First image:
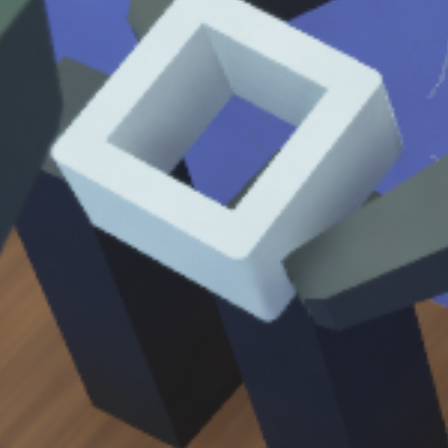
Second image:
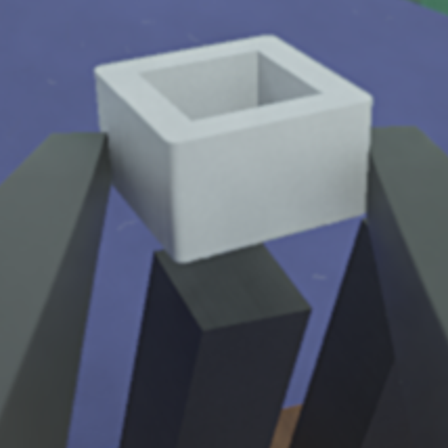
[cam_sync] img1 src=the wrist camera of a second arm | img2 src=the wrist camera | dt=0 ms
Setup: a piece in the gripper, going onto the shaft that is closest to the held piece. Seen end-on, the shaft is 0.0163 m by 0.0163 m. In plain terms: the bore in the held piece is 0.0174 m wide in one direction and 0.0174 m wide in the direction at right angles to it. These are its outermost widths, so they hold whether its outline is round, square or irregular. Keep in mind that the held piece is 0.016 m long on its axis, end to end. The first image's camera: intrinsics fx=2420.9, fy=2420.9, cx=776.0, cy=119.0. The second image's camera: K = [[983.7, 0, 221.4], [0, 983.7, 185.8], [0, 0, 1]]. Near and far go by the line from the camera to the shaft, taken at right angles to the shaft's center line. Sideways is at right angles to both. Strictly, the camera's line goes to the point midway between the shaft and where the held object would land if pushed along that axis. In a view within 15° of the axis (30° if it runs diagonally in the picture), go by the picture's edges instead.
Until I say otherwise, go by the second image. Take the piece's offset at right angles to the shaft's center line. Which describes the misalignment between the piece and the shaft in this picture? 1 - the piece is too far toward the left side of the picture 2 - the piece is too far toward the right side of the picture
1

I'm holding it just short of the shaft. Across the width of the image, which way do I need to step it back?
To the right.

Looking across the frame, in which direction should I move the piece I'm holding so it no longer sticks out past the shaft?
To the right.

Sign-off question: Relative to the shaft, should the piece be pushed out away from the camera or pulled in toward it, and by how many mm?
In toward the camera, 3.6 mm

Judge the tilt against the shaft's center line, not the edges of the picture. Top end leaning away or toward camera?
away

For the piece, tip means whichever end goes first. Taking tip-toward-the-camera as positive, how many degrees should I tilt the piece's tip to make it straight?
-5 degrees

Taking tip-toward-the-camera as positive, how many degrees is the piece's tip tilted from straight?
5 degrees

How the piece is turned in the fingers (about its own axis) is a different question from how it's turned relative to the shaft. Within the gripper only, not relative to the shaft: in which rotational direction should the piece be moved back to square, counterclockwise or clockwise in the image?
Clockwise

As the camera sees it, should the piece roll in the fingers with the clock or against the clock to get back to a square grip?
with the clock

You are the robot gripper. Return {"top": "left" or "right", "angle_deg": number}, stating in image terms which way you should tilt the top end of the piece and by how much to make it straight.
{"top": "right", "angle_deg": 12}

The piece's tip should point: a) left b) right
a
